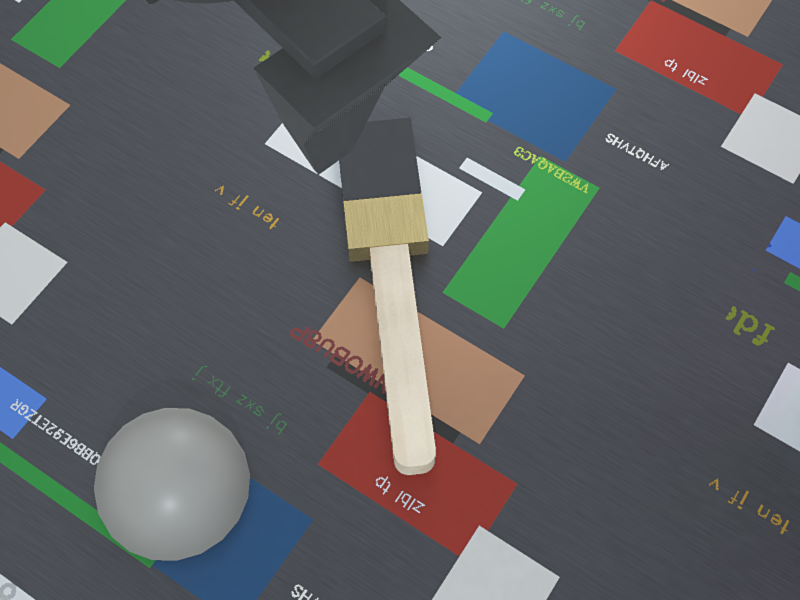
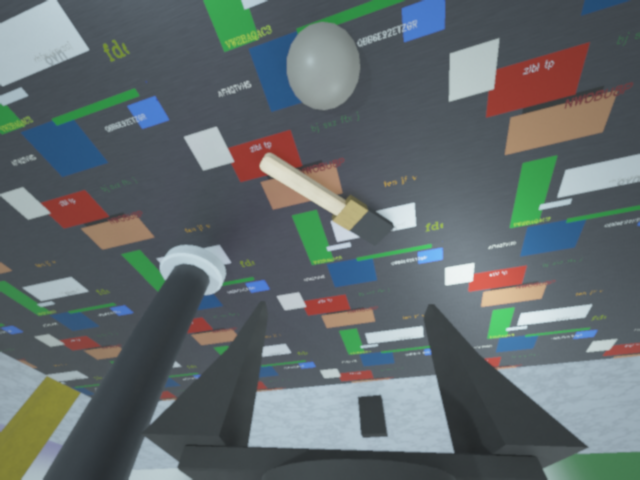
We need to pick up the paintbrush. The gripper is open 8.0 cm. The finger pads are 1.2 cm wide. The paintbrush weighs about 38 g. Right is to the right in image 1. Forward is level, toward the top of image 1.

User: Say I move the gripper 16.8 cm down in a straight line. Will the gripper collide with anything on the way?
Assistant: No
